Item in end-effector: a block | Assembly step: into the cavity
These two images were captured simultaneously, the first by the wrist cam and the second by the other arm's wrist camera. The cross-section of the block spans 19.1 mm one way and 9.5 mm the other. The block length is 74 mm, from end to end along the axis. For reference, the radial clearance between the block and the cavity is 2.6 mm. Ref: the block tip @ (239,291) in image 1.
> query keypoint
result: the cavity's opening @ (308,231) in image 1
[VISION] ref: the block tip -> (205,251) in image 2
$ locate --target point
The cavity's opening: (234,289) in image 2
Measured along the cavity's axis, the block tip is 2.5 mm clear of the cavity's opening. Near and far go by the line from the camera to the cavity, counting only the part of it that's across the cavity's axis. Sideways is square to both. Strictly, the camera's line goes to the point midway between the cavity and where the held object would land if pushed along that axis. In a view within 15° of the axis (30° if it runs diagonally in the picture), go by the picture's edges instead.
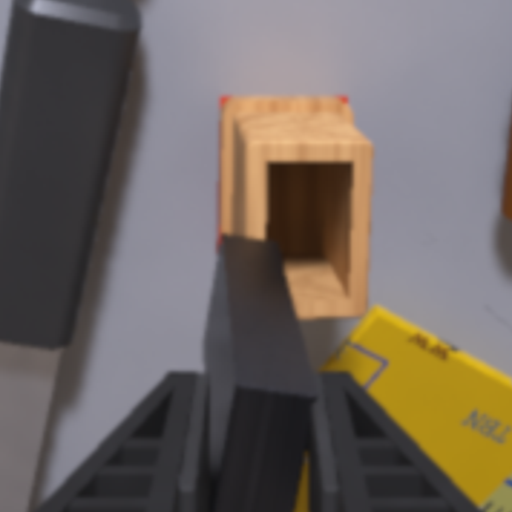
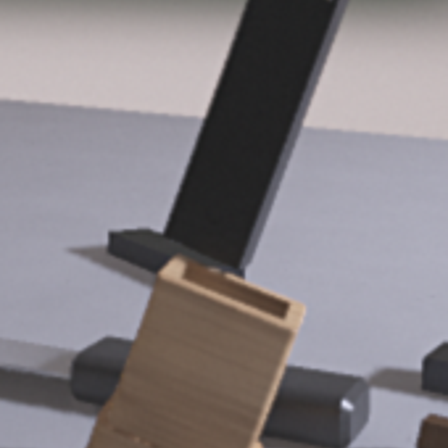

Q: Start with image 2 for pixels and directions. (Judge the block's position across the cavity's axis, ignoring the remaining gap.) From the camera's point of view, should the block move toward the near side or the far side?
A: Toward the near side.
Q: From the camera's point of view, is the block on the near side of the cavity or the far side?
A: The far side.
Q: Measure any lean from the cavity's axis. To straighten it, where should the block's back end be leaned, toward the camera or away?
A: It should be leaned toward the camera.
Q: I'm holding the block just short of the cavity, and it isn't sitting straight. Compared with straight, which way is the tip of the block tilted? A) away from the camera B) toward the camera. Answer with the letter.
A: B
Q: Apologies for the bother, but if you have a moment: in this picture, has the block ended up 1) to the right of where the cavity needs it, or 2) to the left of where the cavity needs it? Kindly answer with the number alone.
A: 2
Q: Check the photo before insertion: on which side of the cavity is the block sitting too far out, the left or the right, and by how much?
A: The left, 8.7 mm
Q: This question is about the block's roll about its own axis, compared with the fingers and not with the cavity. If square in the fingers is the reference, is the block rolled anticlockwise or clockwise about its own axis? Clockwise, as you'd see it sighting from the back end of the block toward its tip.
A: clockwise
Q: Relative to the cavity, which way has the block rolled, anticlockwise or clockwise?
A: clockwise
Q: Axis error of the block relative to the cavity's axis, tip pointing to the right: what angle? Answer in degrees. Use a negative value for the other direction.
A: 0
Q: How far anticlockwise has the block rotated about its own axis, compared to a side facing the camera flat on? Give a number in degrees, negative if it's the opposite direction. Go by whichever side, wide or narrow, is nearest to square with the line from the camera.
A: -14
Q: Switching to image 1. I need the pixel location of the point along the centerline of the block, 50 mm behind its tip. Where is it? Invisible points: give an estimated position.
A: (253,394)
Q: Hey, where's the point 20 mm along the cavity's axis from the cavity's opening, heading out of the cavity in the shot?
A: (324,261)
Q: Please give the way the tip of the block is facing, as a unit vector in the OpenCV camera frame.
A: [-0.05, -0.28, 0.96]
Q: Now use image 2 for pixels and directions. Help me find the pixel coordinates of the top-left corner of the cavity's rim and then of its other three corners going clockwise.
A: (187,261), (291,302), (284,321), (174,276)
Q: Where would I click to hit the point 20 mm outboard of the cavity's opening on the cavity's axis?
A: (266,203)
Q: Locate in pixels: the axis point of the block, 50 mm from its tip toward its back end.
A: (283,40)
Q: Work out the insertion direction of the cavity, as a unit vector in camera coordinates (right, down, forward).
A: [-0.32, 0.93, 0.16]
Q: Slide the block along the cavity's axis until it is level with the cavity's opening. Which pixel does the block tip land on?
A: (202,261)
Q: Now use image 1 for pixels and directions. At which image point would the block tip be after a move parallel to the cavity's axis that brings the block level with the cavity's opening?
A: (238,287)
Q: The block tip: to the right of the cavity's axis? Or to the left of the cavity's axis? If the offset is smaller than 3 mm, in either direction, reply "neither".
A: left
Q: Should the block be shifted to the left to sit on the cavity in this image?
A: No
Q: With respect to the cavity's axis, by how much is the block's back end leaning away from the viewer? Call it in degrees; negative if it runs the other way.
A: -1
